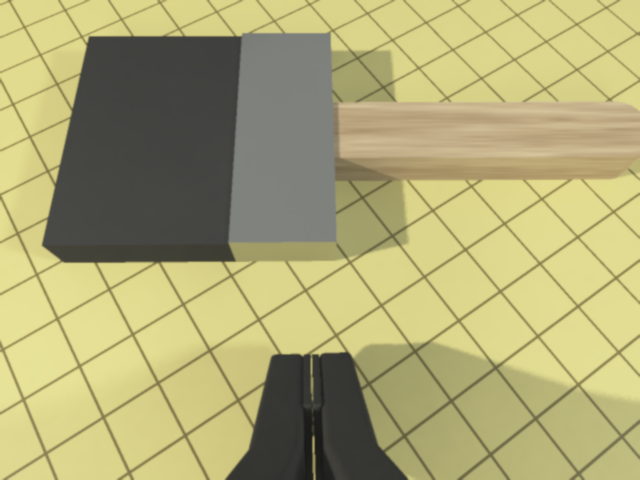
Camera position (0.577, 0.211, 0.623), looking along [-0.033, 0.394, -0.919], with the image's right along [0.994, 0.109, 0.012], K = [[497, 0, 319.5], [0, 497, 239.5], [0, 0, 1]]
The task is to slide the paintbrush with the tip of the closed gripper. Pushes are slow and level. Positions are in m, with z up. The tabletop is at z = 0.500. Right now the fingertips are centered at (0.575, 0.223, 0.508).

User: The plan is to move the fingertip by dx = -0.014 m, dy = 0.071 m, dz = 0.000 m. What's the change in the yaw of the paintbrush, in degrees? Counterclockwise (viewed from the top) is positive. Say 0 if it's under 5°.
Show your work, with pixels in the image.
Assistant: The push goes from (312, 391) to (291, 123).
In the image, it goes mostly up.
The center of mass is at (292, 141).
The push's line passes through the center of mass.
Pushing up, through the center of mass, slides it with almost no turn.
Answer: 0
